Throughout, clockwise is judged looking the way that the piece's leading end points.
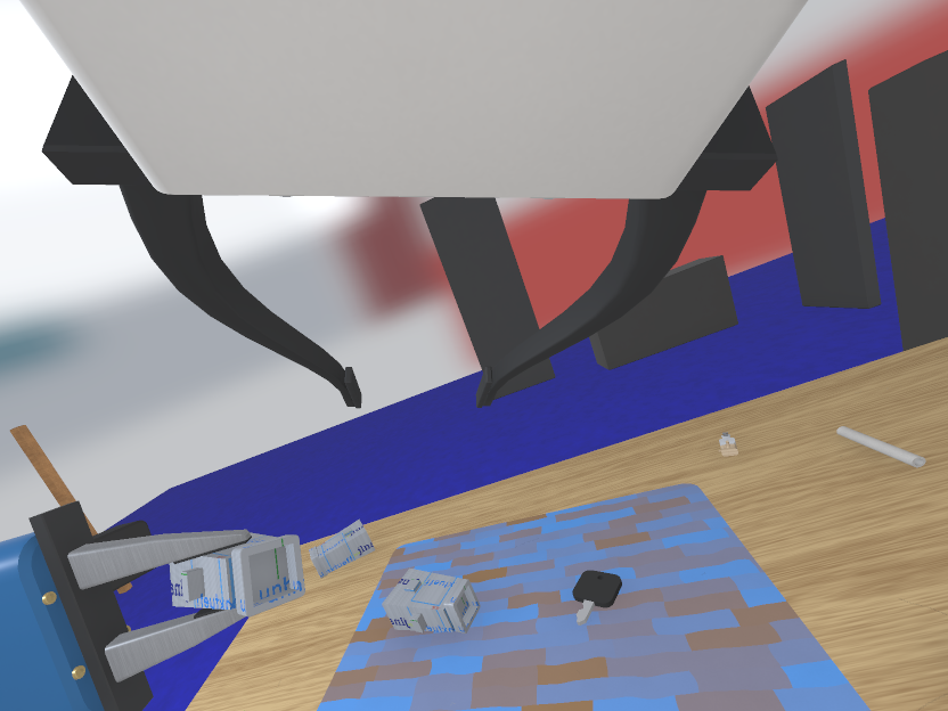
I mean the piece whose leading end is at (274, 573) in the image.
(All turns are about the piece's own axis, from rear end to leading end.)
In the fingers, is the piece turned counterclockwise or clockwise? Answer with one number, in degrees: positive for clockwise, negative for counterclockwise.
-14
